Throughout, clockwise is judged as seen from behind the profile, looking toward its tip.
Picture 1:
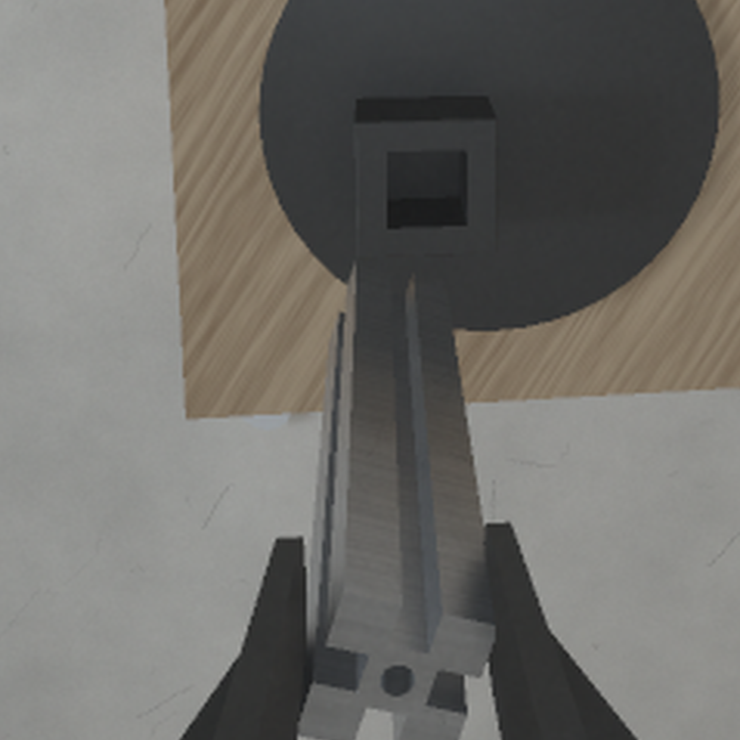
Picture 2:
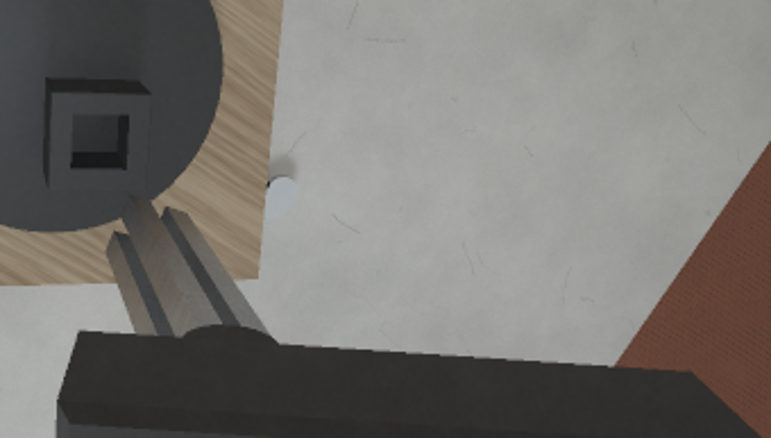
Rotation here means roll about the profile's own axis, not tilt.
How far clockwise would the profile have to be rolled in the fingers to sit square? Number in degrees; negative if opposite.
-18.6
